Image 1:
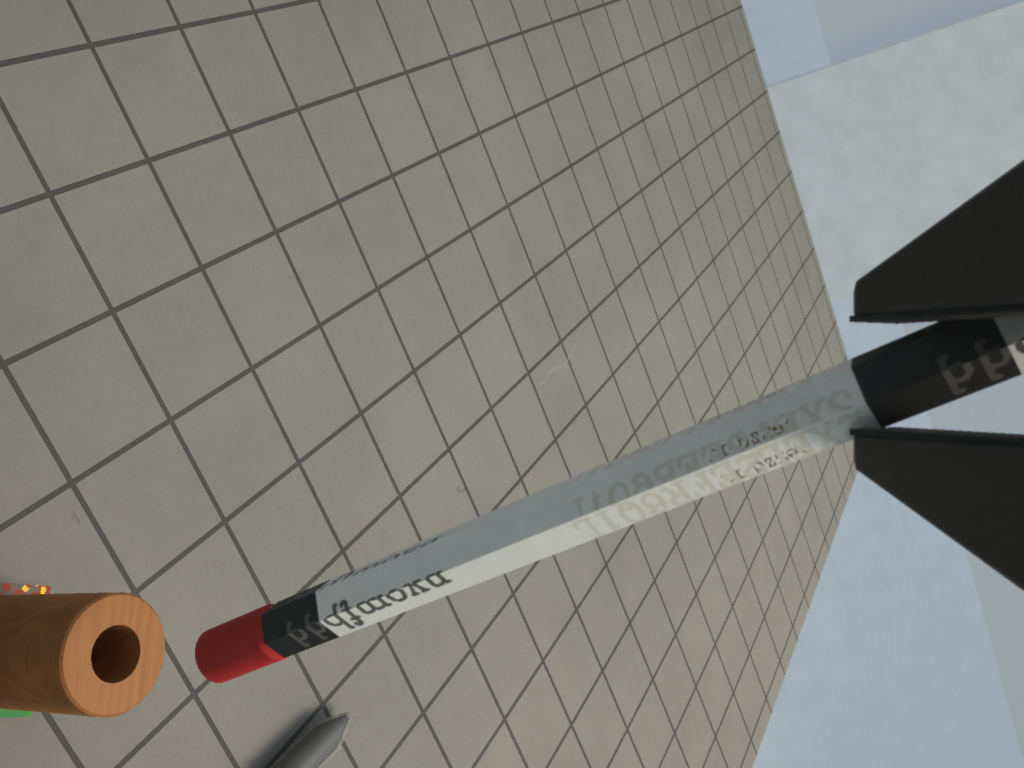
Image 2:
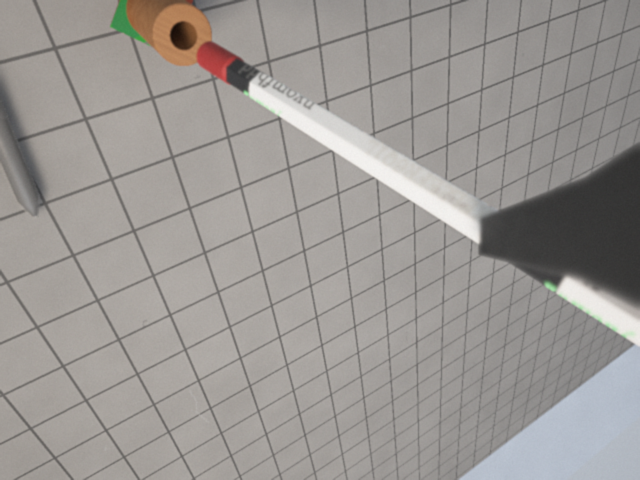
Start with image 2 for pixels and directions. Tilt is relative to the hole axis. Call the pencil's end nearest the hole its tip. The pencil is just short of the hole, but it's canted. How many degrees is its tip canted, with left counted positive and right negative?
+14.3°
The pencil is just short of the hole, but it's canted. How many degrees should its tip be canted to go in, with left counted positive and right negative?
-14.3°
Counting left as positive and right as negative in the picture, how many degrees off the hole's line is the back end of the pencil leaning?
-14.3°
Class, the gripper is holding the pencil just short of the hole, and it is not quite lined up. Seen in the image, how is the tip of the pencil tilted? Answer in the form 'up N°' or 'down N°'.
up 7.6°
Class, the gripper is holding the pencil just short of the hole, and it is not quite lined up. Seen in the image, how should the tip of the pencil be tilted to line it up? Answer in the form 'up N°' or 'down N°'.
down 7.6°
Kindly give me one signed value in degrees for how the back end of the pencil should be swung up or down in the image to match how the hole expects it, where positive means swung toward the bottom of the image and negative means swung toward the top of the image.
-7.6°
